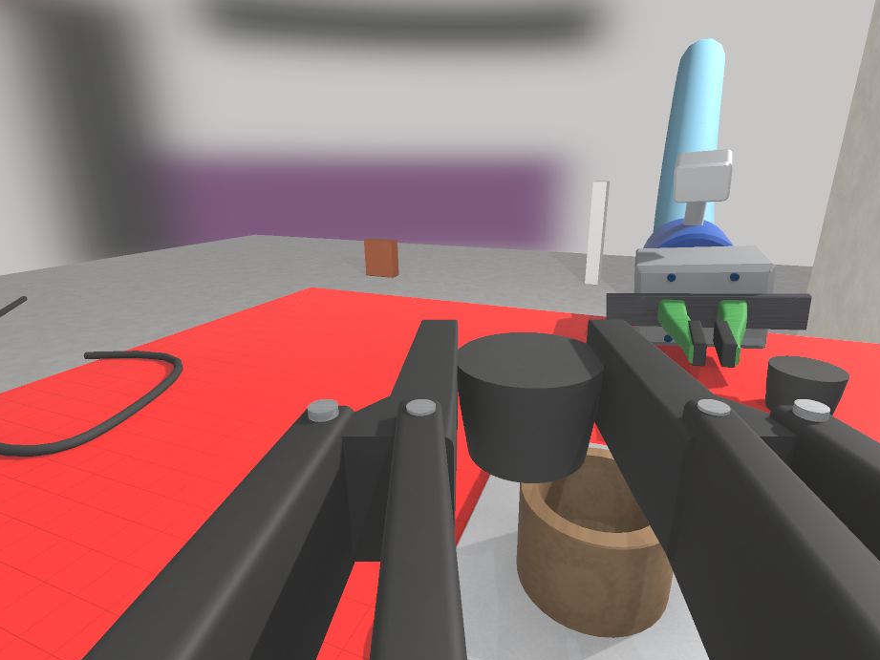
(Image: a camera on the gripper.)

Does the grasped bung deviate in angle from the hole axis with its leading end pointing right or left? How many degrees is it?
1.0° right
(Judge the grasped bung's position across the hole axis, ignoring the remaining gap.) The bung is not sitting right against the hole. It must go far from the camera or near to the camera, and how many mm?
Far from the camera, by 14 mm.
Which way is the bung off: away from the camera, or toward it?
toward
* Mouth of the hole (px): (598, 489)
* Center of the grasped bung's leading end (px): (525, 446)
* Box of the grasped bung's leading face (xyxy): [467, 418, 585, 483]
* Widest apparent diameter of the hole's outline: 127 px
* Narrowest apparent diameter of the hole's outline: 73 px
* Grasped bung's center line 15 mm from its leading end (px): (527, 394)
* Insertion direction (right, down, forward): [0.00, 0.95, 0.31]
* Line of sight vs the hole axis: 54.3°
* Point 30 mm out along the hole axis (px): (608, 395)
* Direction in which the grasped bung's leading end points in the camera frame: [0.02, 0.95, 0.32]
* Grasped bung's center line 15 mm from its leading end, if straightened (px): (528, 394)
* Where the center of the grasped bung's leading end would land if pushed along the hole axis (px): (522, 509)
